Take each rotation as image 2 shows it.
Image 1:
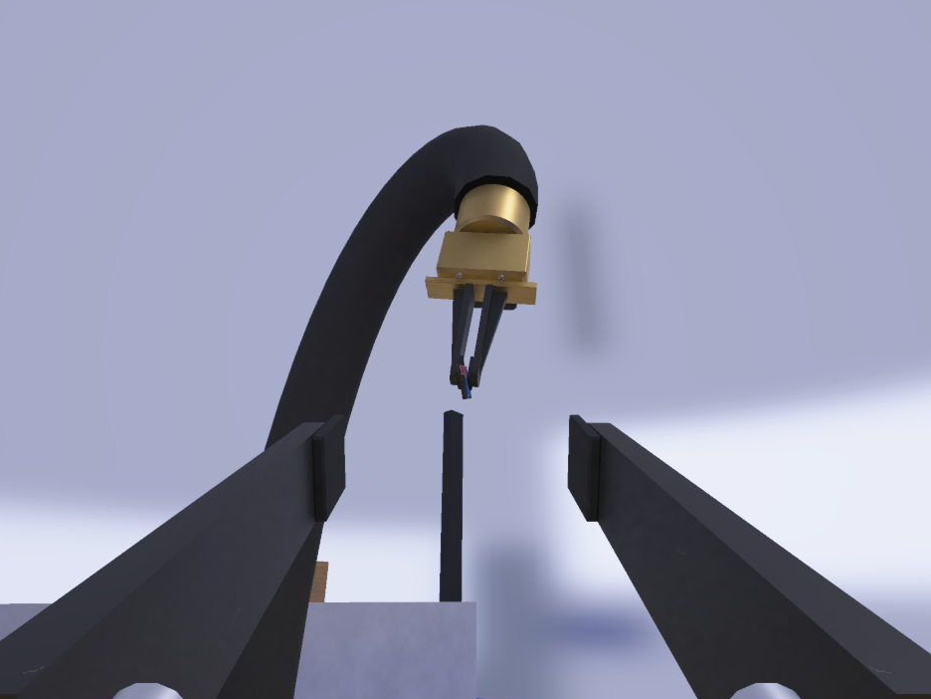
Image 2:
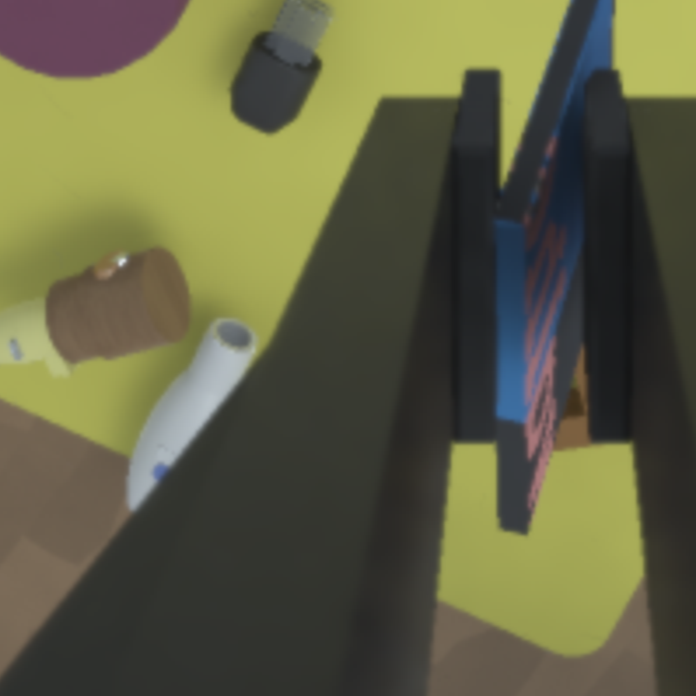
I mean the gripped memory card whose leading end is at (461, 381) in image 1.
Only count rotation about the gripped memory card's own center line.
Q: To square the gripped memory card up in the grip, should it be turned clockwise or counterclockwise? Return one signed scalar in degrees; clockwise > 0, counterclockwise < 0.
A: -14
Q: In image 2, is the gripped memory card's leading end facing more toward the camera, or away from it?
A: Away
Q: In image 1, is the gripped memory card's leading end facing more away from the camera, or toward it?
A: Toward
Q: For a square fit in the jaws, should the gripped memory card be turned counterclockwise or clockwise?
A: Counterclockwise
